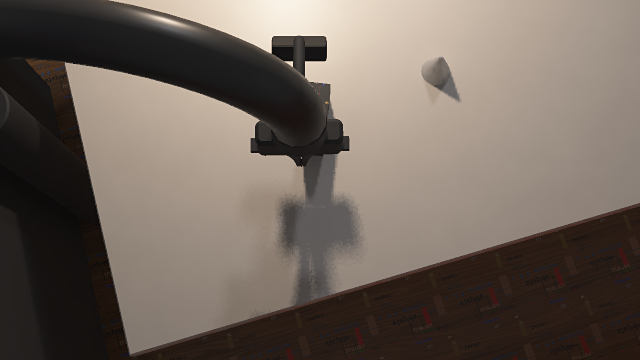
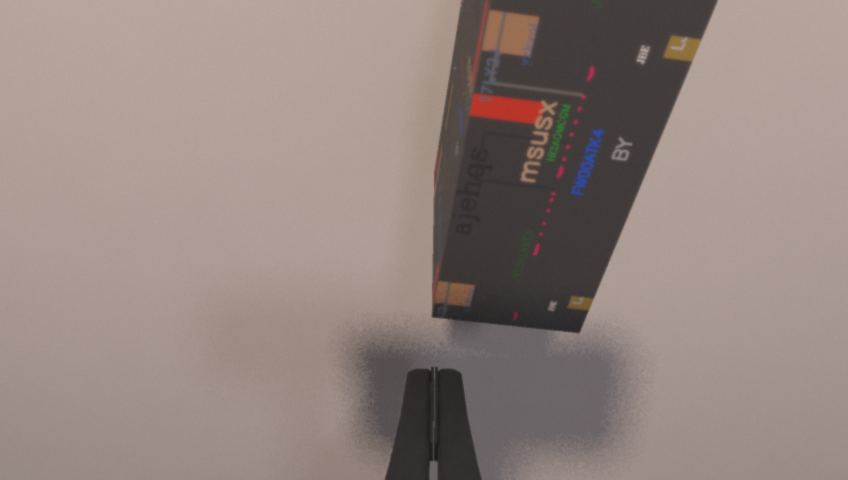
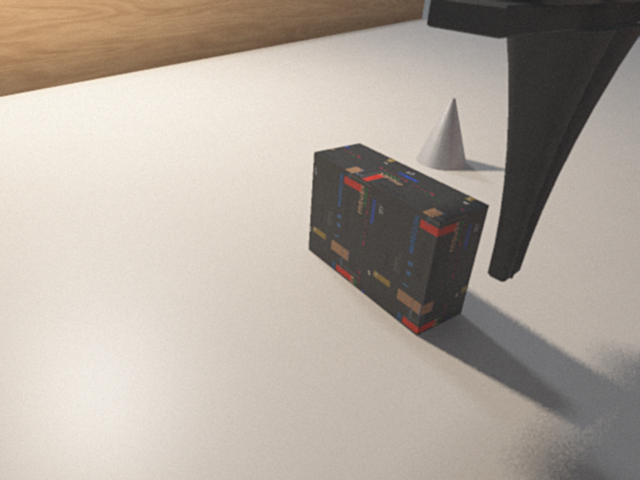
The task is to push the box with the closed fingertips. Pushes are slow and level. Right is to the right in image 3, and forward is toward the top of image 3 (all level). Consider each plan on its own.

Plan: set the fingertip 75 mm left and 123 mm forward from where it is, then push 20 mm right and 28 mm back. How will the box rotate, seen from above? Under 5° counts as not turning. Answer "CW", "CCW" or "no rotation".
no rotation

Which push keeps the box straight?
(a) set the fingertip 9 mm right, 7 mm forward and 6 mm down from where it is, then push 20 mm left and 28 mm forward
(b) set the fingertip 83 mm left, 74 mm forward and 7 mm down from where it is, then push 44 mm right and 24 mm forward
(a)

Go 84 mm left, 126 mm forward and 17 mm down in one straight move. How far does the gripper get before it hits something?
About 25 mm
